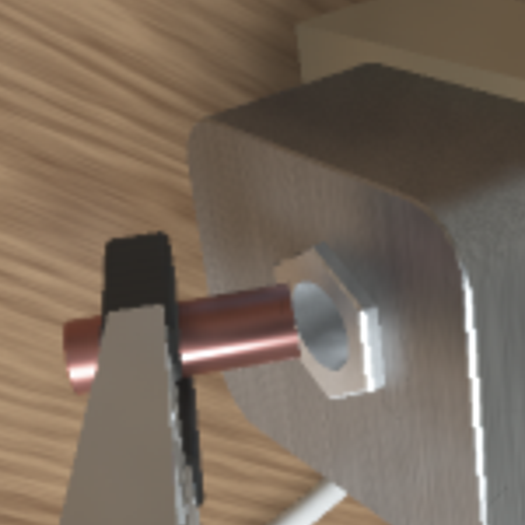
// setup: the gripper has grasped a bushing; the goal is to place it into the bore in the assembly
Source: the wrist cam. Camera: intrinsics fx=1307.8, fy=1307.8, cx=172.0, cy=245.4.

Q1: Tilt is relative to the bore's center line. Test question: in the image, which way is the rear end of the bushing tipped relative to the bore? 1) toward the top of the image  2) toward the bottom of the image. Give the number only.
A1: 1
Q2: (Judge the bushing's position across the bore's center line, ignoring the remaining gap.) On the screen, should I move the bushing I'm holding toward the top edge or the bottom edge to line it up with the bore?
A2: bottom
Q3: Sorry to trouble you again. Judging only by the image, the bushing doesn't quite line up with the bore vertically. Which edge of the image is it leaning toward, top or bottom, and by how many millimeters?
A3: Top, 2 mm
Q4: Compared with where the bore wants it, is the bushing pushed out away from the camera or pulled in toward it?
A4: Pulled in
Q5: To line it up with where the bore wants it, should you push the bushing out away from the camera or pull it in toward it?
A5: Push out
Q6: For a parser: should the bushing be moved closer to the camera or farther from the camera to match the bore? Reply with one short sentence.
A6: It should be moved farther from the camera.
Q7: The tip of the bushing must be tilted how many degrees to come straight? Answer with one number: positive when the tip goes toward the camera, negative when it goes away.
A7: -27.4°
